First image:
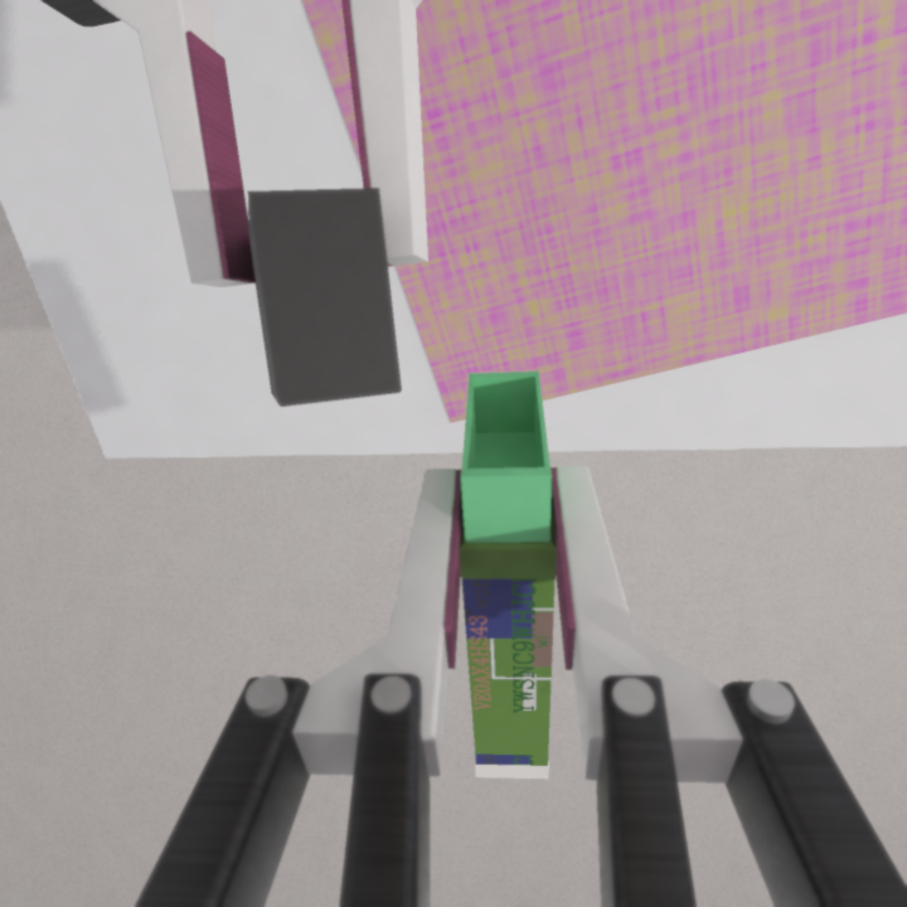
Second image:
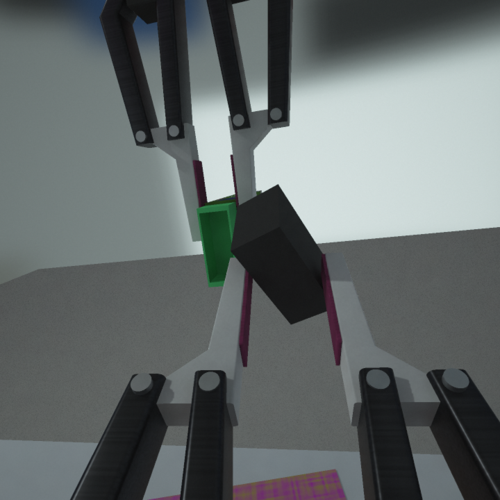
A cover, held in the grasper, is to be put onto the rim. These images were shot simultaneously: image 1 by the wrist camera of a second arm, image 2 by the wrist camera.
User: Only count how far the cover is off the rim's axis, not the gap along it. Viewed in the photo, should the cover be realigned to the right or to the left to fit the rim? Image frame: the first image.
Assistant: Right
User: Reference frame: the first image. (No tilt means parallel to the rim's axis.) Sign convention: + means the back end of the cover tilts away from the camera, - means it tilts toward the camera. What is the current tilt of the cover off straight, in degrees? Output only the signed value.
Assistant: +25
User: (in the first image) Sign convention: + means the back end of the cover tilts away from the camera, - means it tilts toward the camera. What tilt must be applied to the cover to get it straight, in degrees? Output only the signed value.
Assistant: -25
